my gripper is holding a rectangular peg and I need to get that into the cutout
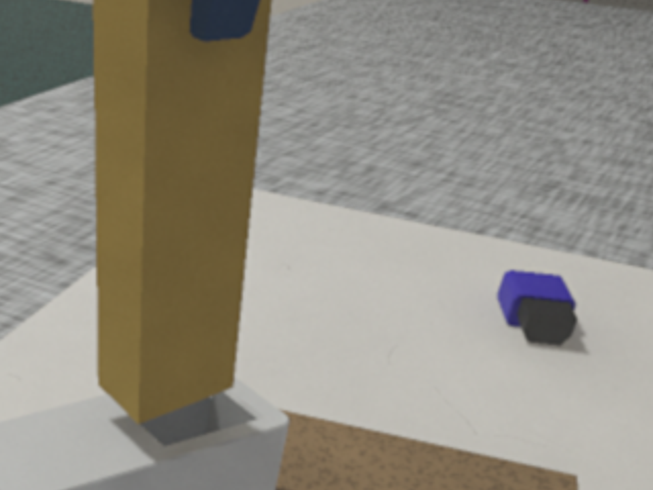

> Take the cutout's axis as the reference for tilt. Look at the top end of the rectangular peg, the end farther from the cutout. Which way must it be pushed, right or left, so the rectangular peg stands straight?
Right
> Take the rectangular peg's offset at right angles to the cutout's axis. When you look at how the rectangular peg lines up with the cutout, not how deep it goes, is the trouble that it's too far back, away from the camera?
No
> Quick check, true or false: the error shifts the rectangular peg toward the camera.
True
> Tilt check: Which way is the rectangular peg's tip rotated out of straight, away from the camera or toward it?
The tip is rotated 6° away from the camera.
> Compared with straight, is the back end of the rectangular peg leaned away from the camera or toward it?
Toward the camera
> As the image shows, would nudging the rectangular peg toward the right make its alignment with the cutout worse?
No
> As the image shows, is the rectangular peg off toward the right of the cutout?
No
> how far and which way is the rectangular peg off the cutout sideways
6.9 mm left
